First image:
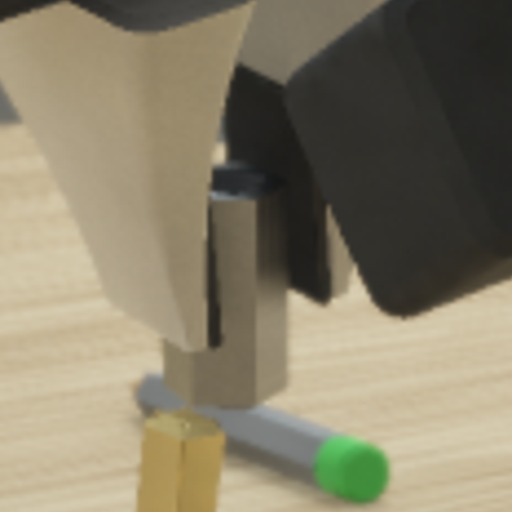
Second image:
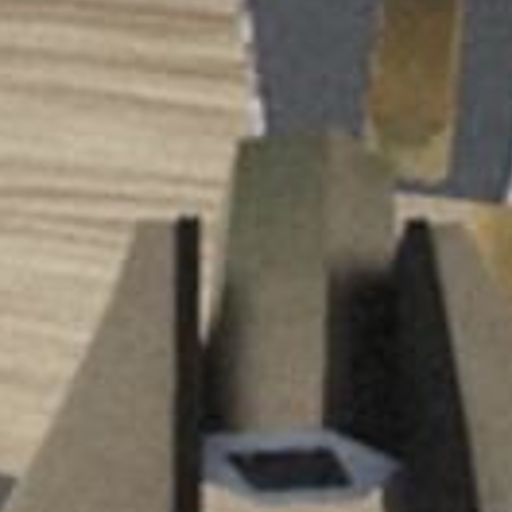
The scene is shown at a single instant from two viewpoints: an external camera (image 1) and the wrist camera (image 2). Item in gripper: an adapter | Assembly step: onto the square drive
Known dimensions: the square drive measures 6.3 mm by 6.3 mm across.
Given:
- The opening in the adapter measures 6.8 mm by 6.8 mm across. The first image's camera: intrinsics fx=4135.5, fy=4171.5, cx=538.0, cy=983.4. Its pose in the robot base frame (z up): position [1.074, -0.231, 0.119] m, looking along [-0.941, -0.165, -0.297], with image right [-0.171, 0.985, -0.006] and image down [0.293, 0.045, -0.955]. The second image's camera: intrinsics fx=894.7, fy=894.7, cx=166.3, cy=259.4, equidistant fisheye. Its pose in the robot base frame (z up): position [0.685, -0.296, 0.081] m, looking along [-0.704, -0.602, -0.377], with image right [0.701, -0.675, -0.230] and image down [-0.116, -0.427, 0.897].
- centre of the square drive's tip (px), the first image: (185,415)
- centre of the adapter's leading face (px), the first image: (225,388)
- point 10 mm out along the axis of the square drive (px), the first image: (194,322)
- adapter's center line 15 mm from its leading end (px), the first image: (224,253)
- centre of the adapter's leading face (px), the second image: (306,180)
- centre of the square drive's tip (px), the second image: (404,161)
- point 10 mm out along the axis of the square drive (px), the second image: (388,273)
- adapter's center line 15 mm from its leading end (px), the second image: (297,358)
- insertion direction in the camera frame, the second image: [0.26, -0.81, 0.53]
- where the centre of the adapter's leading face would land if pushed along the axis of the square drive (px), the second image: (309,164)
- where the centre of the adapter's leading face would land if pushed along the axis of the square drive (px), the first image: (224,402)
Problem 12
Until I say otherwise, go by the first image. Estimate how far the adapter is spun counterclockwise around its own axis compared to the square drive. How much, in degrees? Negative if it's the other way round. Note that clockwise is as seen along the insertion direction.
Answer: 13.7
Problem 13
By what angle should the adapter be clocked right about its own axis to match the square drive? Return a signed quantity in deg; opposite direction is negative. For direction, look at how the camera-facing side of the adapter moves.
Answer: -13.7
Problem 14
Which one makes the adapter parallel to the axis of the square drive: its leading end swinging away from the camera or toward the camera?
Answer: toward
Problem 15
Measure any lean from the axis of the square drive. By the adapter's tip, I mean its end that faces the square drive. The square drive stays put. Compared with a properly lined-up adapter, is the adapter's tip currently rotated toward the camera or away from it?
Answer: The tip is rotated 5.9° away from the camera.
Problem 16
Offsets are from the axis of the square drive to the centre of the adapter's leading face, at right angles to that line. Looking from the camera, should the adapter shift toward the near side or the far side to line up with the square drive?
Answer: Near side
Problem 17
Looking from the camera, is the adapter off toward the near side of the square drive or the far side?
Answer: Far side
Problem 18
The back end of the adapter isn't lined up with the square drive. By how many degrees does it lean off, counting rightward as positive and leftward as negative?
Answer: -5.8°
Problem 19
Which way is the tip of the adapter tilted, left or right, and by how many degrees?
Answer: Right, 5.8 degrees
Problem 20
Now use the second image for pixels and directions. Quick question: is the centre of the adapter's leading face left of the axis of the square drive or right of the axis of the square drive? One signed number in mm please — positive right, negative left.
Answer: -6.9
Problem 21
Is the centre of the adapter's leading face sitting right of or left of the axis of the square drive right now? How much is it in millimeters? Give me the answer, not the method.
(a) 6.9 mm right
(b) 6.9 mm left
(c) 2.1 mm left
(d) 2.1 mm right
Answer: b
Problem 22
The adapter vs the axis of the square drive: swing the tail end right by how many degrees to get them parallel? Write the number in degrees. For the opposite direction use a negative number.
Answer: -8.2
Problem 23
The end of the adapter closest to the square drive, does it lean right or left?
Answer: It leans left.
